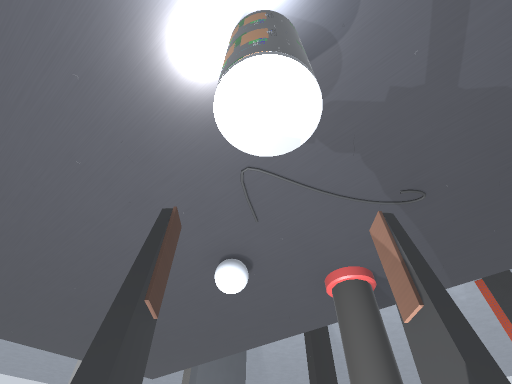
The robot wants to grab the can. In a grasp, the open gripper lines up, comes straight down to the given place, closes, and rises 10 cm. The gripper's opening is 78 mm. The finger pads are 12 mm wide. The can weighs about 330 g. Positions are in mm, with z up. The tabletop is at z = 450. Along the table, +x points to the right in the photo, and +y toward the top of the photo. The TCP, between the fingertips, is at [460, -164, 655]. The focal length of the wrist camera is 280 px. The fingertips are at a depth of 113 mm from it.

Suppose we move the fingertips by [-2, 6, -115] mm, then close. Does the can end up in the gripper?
Yes.

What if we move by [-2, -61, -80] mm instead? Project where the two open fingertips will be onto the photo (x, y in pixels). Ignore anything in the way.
[213, 194] and [315, 196]

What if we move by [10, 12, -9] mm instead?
[203, 178] and [400, 182]

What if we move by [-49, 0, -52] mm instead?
[108, 144] and [252, 148]

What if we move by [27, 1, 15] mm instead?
[246, 247] and [461, 251]

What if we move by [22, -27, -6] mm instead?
[238, 245] and [400, 248]

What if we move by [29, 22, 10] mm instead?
[250, 194] and [490, 199]

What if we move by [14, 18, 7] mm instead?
[205, 196] and [434, 201]

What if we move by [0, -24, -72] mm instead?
[209, 159] and [329, 162]
